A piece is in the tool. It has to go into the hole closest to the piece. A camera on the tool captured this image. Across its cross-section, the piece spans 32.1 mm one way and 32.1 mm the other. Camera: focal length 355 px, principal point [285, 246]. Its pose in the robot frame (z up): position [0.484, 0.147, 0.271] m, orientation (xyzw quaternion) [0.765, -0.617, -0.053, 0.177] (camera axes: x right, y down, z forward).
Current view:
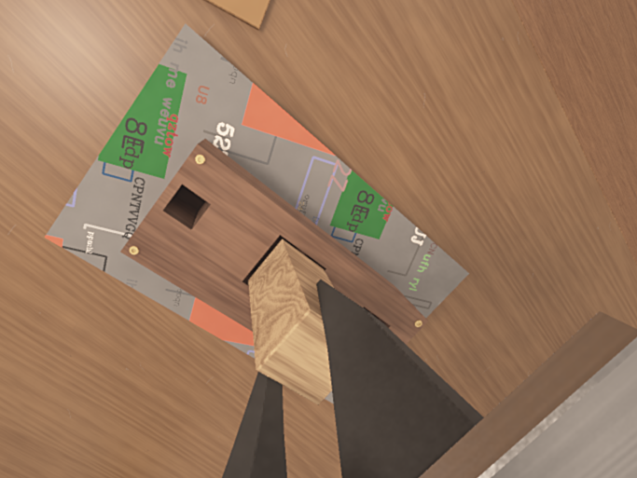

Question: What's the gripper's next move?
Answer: It's lined up and straight, so slide it straight in.
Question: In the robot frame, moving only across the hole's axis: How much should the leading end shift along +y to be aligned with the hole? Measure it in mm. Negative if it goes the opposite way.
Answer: 0.0
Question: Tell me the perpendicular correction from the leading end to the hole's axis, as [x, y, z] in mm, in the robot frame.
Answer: [-1.8, 0.0, 0.0]
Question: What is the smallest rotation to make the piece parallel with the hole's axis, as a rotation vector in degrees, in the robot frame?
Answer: [0, 0, 0]
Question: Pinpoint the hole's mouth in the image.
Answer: [284, 275]
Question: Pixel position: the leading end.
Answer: [286, 274]
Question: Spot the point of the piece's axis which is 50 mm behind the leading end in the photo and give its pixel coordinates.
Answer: [300, 317]
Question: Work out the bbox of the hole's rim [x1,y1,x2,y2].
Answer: [241, 234, 326, 312]
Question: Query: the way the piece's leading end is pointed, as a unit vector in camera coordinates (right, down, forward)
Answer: [-0.13, -0.33, 0.93]
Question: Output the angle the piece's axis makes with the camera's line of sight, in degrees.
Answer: 25 degrees
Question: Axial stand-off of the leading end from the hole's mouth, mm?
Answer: 2.8 mm
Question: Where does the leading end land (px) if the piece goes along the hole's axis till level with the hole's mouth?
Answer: [285, 272]
